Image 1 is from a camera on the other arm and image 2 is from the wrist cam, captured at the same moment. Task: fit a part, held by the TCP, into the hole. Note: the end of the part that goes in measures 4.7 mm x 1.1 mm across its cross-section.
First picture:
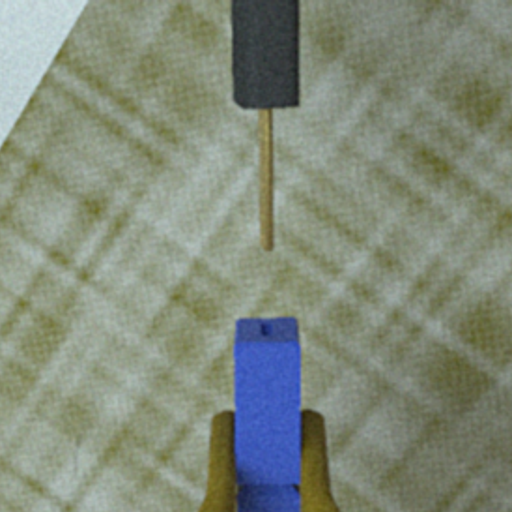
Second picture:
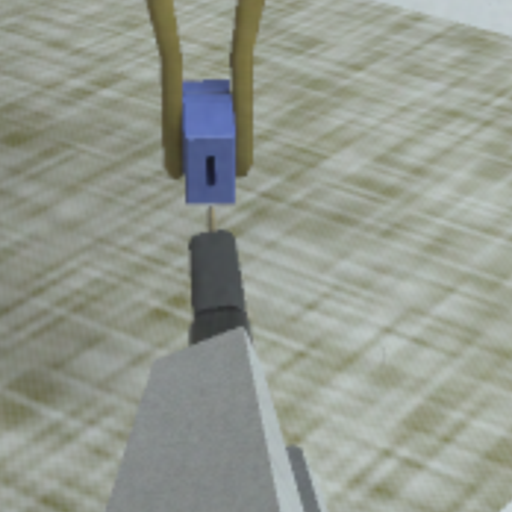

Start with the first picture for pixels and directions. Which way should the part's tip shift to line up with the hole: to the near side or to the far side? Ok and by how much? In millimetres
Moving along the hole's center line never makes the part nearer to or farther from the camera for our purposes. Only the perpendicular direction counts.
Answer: 4 mm to the near side
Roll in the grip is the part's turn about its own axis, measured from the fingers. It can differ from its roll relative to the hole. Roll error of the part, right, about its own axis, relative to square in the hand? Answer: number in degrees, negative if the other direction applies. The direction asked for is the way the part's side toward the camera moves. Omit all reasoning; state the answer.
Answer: -14
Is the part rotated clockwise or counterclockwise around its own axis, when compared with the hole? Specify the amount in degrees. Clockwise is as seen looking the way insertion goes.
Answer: 8 degrees counterclockwise
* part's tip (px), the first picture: [266, 247]
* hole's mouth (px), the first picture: [266, 329]
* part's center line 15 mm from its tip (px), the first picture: [265, 107]
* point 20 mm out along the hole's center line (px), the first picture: [265, 144]
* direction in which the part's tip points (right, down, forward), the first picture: [0.05, 0.92, 0.38]
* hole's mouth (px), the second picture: [210, 171]
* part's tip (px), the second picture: [212, 220]
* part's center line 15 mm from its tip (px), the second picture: [216, 269]
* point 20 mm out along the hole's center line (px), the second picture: [215, 231]
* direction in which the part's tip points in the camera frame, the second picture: [-0.03, -0.48, 0.88]
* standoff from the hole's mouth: 8 mm
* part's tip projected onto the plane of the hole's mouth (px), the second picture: [210, 195]
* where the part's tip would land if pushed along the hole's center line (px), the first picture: [267, 320]
